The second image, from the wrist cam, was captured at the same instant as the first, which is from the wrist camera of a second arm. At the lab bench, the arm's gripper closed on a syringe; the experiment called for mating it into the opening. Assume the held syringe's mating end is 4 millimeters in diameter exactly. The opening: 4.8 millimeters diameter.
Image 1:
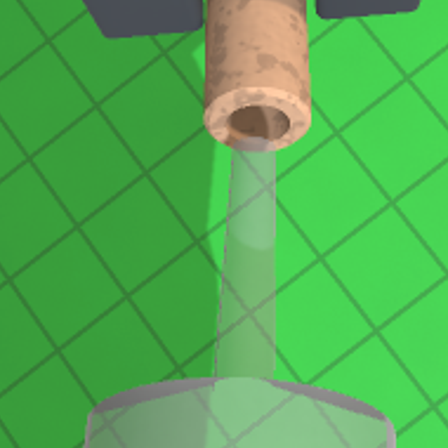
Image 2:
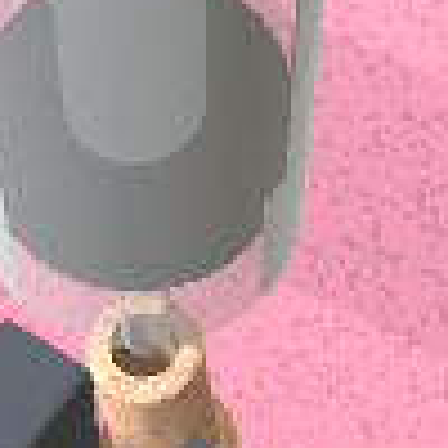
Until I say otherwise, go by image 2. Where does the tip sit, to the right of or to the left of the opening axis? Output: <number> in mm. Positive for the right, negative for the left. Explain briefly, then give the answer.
Tip at [146, 334], opening at [143, 345]
Gap along the axis ≈ 2.0 mm
Pushed straight in, it lands at [149, 345]
Its miss has a component of 5.2 px to the right
Scale that way ≈ 14.64 px/mm
Offset = 5.2 / 14.64 = 0.4 mm
Final answer: 0.4
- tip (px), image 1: [254, 148]
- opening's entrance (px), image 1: [257, 124]
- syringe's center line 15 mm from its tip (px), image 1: [245, 340]
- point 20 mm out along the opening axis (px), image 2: [114, 222]
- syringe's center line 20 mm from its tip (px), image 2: [139, 205]
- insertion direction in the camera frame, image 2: [0.09, 0.46, 0.88]
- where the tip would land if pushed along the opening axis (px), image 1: [254, 126]
